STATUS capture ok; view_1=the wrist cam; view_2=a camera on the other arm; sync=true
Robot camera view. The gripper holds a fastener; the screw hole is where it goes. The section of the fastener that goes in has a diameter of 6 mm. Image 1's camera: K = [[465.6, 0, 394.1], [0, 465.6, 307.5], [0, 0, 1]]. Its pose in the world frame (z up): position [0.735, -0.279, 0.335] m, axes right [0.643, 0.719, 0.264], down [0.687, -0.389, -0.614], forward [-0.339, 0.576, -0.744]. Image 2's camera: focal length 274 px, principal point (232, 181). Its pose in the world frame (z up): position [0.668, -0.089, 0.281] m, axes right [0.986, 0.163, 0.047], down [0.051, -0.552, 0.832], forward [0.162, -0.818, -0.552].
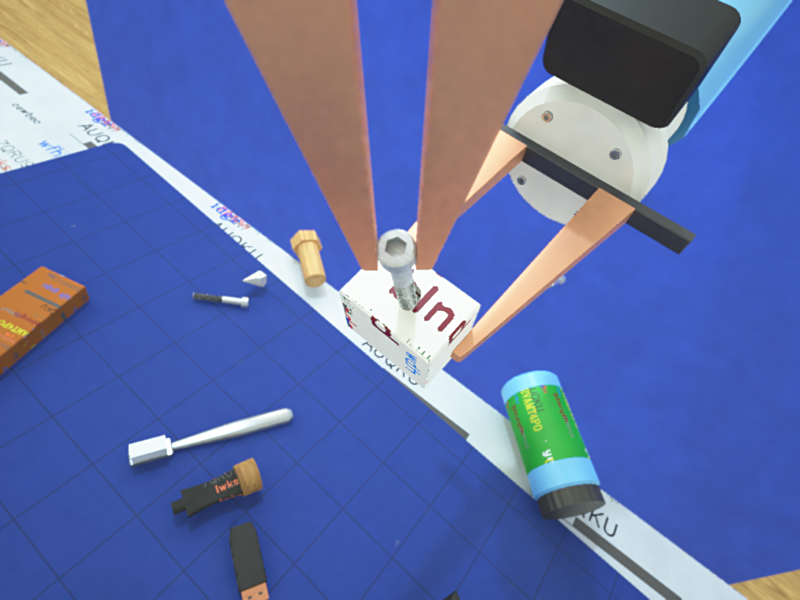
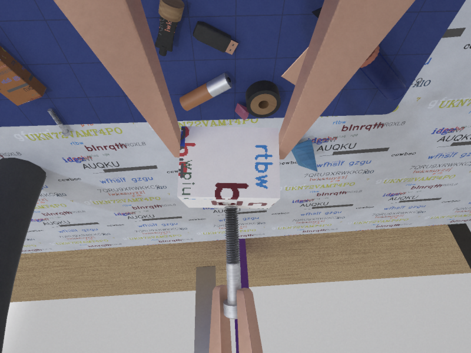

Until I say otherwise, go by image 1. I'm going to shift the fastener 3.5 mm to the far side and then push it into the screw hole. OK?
Not yet. Swing the fastener's tail end 4 degrees right and 10 degrees to the far side, pivoting on its tip. Then make that move, and push it straight in.
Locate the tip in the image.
(408, 302)
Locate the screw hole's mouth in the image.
(409, 293)
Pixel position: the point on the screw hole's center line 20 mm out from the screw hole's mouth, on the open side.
(411, 261)
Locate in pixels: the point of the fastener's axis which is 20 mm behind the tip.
(403, 281)
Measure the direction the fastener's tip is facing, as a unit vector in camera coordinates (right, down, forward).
[0.09, 0.27, 0.96]
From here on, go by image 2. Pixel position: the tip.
(231, 206)
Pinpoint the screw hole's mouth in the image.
(226, 203)
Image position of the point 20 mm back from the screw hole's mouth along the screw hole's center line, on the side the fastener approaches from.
(226, 254)
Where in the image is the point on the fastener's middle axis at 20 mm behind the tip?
(232, 254)
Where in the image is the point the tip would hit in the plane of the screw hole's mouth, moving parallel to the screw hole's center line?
(231, 204)
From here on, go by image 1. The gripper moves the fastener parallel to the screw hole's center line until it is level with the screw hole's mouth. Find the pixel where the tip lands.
(407, 303)
